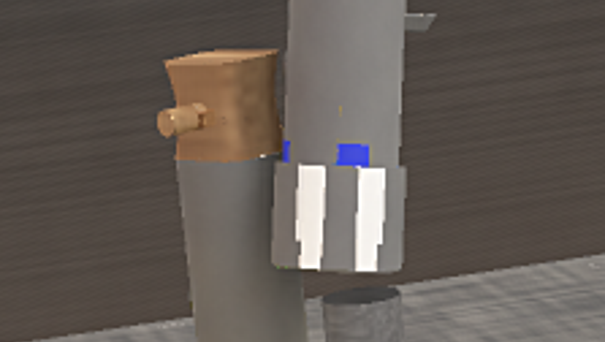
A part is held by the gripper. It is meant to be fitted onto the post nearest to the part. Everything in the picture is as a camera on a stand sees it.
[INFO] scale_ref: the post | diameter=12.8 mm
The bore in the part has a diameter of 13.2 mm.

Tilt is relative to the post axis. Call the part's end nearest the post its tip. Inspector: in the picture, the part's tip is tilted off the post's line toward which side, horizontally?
Left

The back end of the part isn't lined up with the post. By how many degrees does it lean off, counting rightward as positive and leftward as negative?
+8°

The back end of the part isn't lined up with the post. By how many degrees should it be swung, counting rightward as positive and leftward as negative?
-8°

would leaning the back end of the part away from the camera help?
no

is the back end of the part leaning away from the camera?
yes

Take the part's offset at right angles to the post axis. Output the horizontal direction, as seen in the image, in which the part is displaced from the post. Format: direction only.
left

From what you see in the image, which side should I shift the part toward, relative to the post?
The right

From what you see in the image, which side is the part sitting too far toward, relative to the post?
The left

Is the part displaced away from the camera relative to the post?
Yes
